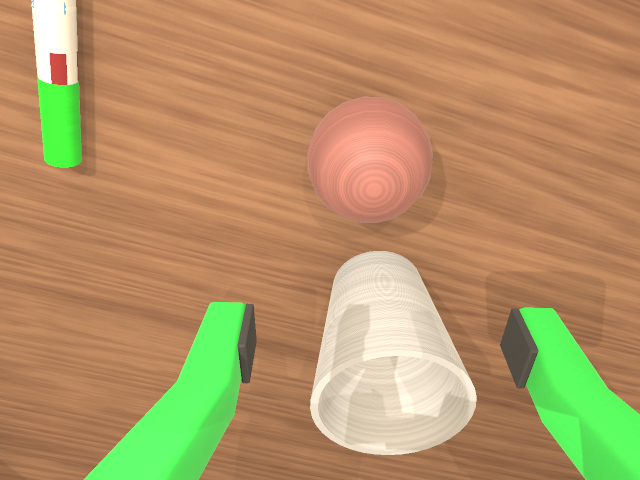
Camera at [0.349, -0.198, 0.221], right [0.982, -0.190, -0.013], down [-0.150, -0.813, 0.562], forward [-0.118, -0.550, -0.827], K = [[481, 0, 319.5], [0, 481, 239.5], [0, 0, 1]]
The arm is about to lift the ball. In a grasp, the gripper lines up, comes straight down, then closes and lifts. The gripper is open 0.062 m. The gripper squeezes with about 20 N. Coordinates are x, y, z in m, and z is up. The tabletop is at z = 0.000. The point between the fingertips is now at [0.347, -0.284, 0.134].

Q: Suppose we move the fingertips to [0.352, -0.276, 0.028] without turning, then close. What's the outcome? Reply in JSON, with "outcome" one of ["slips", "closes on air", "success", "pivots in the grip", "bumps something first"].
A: {"outcome": "success"}

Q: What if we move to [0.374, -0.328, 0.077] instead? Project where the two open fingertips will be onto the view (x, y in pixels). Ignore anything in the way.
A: [371, 292] and [530, 295]
